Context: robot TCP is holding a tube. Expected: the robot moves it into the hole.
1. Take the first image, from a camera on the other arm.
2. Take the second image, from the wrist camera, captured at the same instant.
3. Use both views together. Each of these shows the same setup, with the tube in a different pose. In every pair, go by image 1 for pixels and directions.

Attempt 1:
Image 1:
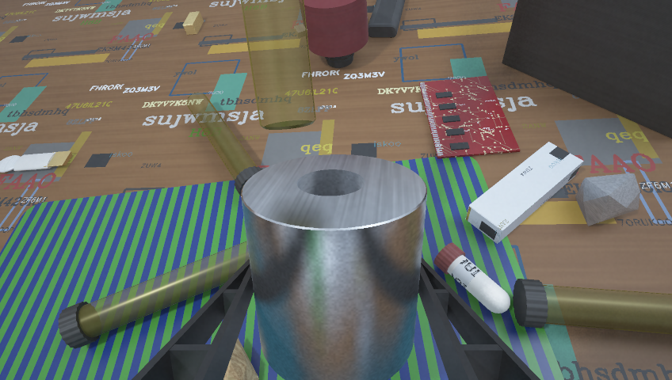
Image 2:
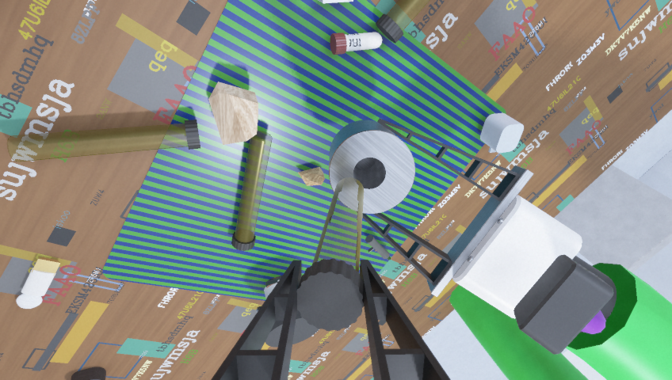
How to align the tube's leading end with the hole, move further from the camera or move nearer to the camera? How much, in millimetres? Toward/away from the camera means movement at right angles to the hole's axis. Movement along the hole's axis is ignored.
Nearer, 8.8 mm

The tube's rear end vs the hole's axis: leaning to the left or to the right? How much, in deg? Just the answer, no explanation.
Left, 4 degrees
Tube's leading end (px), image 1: (288, 124)

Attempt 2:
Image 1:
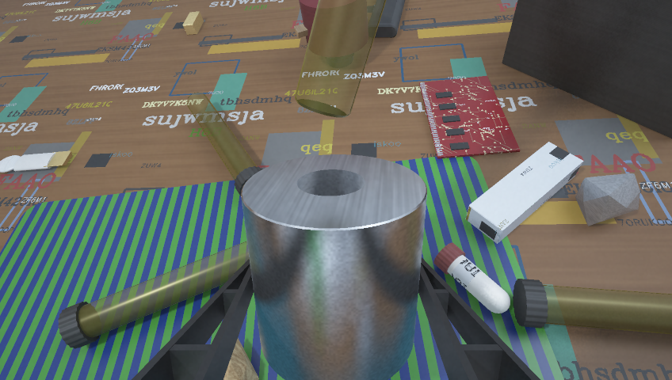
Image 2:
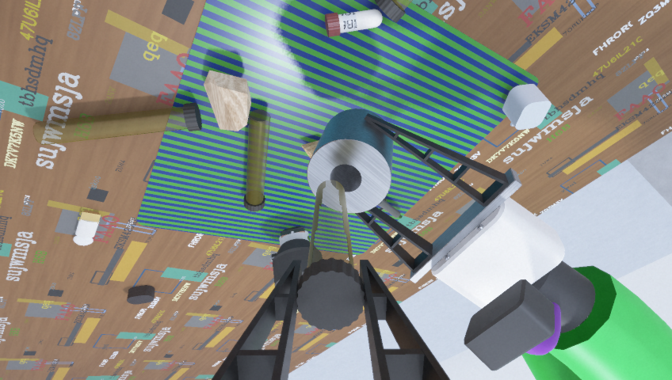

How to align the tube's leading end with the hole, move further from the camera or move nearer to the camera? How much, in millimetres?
Nearer, 6.2 mm

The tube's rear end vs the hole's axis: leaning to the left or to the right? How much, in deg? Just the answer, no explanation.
Right, 18 degrees
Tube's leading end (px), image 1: (322, 108)
